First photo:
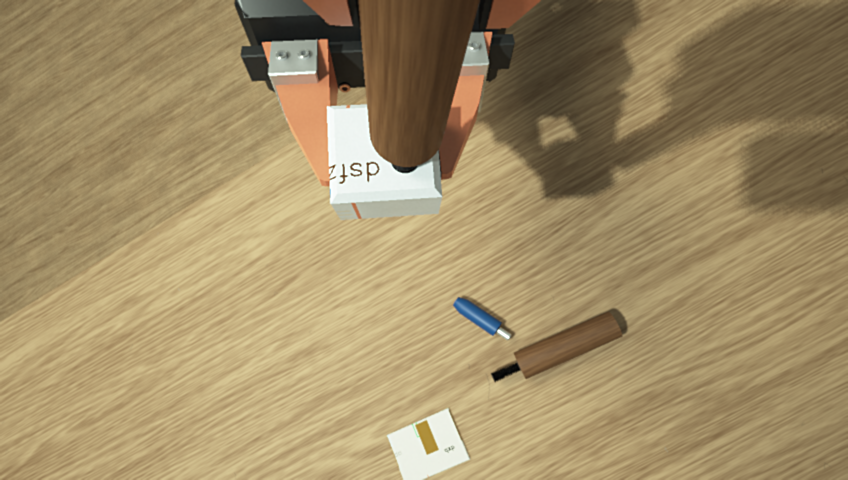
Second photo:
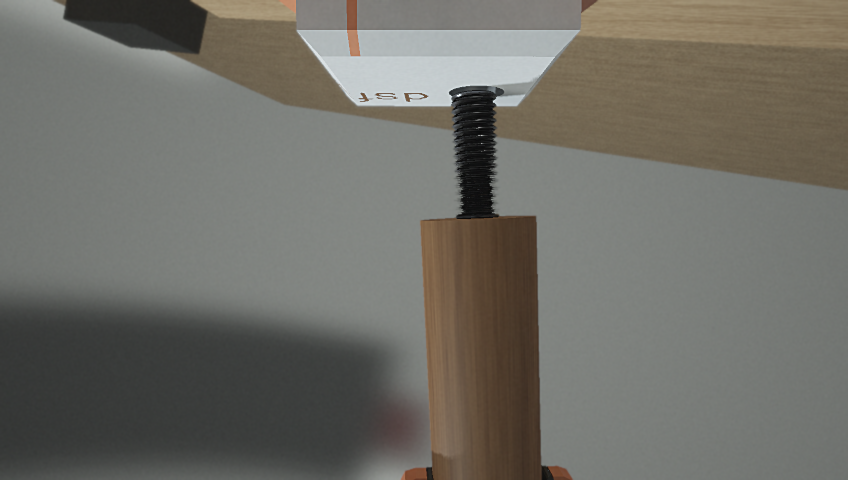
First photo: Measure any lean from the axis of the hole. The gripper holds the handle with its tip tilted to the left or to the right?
The tip is tilted to the left.
